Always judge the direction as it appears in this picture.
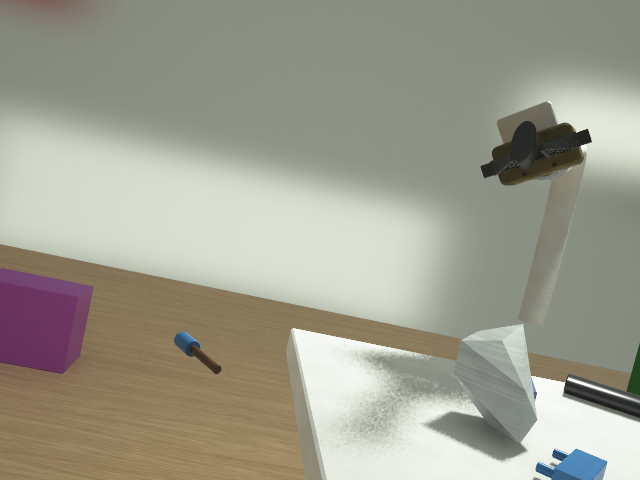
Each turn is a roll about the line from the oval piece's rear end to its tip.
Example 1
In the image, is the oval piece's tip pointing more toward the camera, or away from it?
toward
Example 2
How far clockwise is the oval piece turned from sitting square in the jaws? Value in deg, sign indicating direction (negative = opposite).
30
